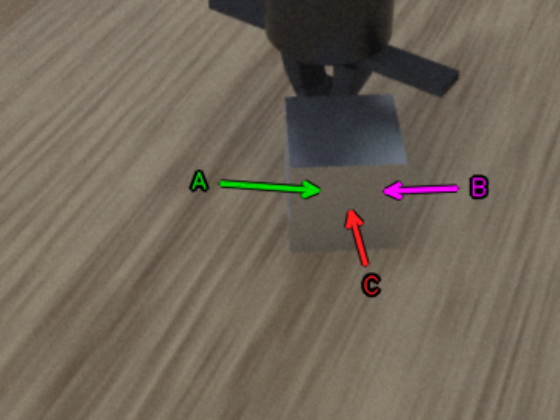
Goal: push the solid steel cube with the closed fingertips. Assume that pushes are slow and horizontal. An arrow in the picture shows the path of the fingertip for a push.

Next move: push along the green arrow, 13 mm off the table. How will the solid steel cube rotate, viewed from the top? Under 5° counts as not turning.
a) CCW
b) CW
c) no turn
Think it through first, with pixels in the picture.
The push goes from (221, 183) to (316, 190).
In the picture, it goes mostly right.
The center of mass is at (342, 171). Projected to the push's height, it's at (341, 192).
The push's line passes through the center of mass.
Pushing right, through the center of mass, slides it with almost no turn.
Answer: c
